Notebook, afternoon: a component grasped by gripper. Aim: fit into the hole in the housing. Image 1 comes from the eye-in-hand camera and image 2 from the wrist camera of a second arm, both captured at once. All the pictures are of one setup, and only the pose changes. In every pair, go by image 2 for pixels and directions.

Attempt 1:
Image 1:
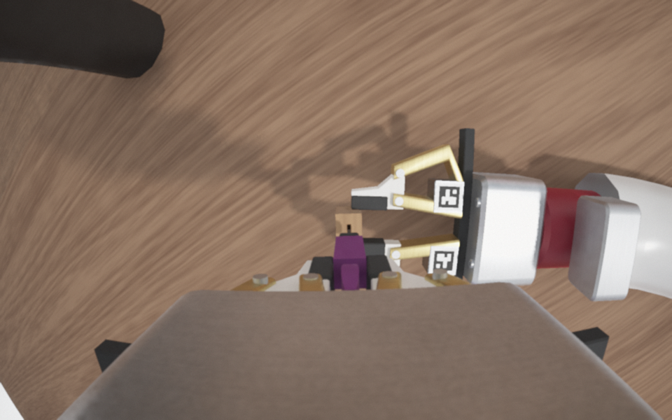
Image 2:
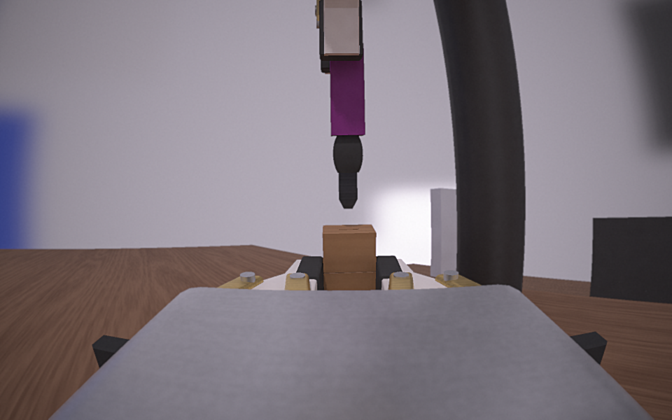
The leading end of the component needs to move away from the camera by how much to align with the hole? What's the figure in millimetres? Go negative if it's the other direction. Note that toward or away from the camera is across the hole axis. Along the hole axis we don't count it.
0

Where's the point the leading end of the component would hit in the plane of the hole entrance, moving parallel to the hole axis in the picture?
[348, 228]

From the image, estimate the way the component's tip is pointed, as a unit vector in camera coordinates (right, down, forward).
[0.01, 0.98, 0.18]

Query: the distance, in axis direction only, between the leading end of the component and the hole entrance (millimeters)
7 mm

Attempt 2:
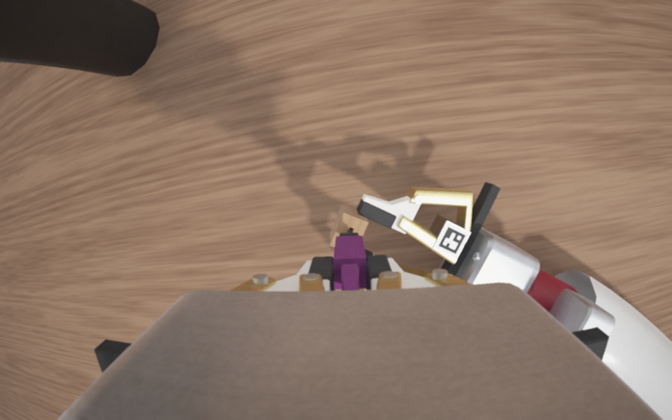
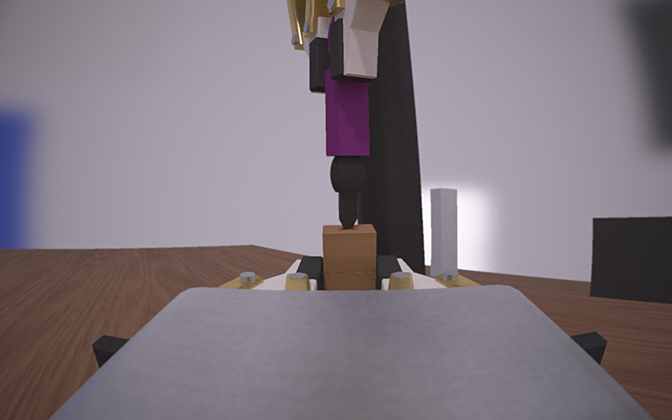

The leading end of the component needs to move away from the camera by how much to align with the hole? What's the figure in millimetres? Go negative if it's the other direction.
0

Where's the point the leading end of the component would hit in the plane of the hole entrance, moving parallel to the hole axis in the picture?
[348, 228]

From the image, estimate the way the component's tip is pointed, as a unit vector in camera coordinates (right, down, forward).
[0.02, 0.99, 0.13]

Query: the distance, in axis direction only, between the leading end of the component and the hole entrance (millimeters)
0 mm

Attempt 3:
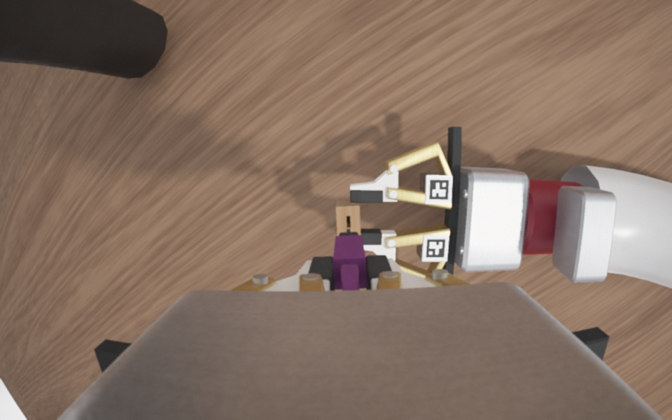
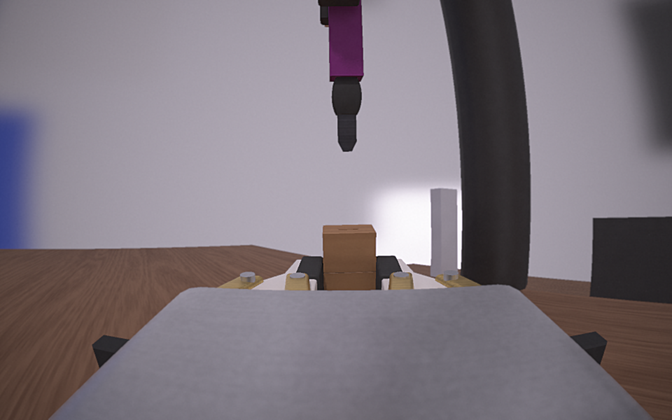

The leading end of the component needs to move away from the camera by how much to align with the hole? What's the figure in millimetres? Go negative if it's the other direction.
0

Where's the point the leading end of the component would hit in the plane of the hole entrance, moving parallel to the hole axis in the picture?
[348, 228]

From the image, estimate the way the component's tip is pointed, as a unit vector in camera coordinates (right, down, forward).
[0.02, 0.98, 0.18]

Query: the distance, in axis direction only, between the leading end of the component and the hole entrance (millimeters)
27 mm
